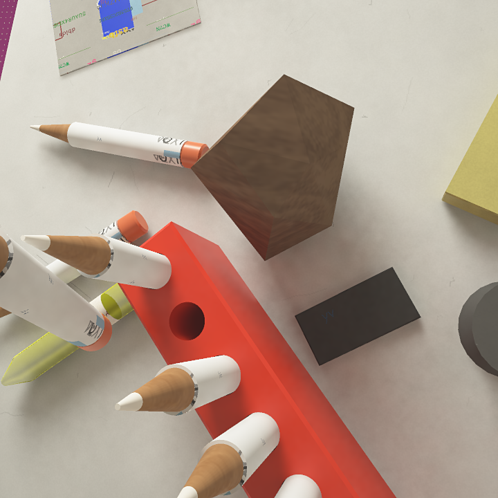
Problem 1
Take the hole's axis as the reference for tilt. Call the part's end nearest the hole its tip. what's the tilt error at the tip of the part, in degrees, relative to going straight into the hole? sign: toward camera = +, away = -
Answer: -15°
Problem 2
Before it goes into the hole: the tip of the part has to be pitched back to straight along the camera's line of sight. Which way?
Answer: Toward the lens
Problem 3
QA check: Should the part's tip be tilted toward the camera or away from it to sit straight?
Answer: The tip should be tilted 15° toward the camera.
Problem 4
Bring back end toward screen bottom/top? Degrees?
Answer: Toward screen bottom, 12°
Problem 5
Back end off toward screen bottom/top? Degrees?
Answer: Toward screen top, 12°
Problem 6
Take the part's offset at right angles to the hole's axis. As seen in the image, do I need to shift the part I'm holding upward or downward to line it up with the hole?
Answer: upward
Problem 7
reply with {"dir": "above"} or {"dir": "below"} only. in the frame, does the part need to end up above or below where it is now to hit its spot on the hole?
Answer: {"dir": "above"}
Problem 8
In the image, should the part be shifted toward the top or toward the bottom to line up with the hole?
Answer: Toward the top
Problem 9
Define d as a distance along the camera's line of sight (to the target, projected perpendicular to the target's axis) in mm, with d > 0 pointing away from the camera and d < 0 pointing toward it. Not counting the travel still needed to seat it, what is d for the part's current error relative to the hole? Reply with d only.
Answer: 28.5
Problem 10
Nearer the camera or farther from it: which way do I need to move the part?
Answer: Nearer the camera.
